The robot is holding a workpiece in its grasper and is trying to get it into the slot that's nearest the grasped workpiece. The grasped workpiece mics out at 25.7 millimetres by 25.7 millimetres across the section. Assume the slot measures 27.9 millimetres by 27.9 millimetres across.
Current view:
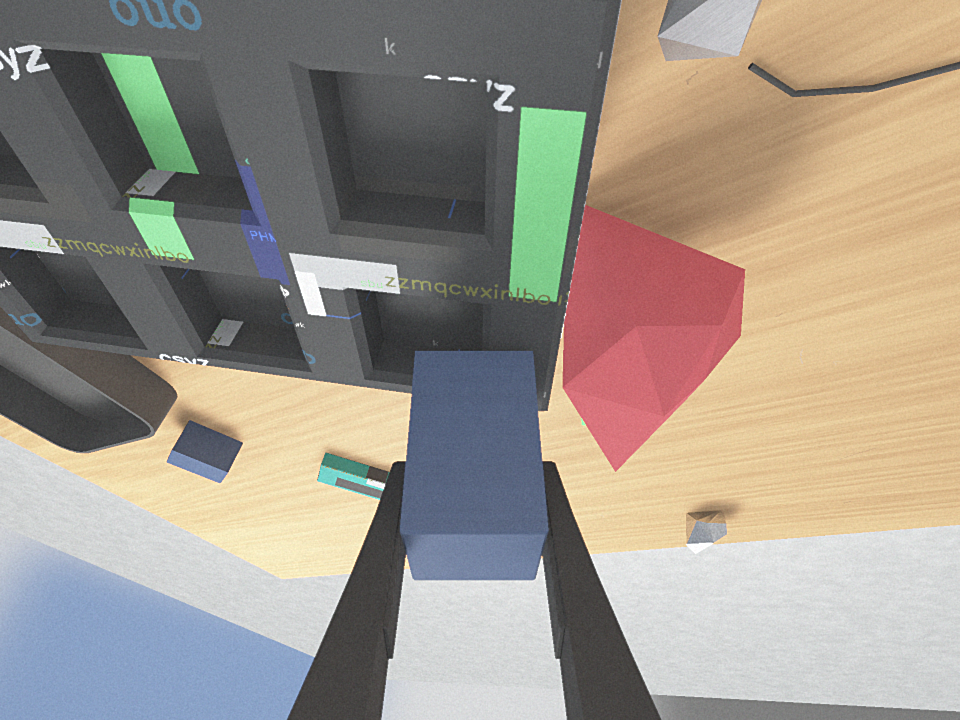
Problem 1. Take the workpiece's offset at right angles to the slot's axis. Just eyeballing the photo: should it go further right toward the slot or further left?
It should go further left.
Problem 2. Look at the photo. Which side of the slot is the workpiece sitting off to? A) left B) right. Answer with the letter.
B
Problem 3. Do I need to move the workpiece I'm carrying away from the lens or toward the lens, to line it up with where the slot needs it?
I need to move it toward the lens.
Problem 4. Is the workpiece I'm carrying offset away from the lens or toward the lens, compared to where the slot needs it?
It's offset away from the lens.
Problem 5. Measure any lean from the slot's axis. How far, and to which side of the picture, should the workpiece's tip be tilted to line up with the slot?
9.6° to the right
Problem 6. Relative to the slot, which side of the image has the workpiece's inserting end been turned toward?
Left
